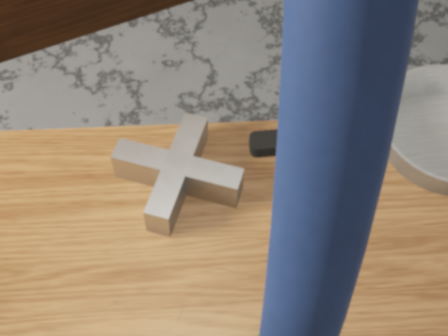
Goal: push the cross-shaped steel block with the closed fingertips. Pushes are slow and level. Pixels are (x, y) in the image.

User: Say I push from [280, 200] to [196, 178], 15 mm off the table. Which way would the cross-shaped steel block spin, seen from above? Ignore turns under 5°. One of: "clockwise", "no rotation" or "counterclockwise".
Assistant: no rotation
